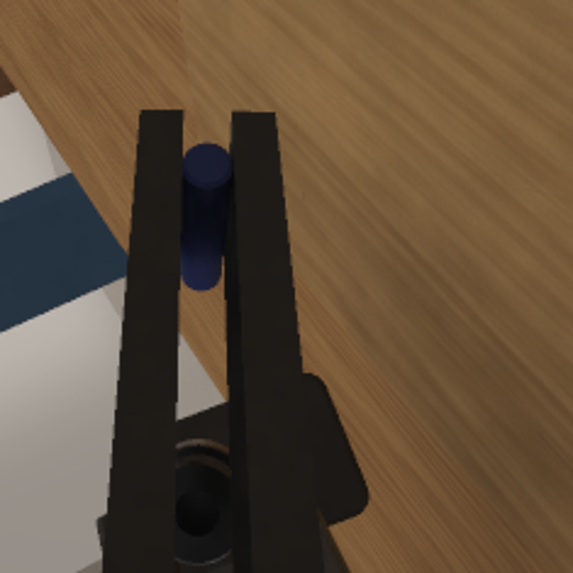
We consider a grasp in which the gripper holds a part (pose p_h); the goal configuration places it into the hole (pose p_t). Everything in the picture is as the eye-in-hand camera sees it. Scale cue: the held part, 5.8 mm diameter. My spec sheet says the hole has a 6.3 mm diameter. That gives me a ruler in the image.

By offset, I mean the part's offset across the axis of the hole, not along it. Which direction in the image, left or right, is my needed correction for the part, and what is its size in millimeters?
Left, 1.0 mm

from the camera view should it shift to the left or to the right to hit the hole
to the left

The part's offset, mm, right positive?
1.0 mm

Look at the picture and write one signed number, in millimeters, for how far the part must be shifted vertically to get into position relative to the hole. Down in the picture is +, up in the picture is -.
+33.3 mm

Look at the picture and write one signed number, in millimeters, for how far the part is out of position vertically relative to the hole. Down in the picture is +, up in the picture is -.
-33.3 mm

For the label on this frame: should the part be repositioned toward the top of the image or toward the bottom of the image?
Bottom

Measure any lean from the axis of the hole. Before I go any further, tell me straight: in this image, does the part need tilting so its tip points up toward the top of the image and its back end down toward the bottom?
Yes

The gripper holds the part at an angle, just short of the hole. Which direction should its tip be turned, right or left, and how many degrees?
Right, 2.5 degrees

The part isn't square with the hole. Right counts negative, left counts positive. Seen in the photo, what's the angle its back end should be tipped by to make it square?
2.5°

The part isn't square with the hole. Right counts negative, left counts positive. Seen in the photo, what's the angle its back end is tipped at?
-2.5°
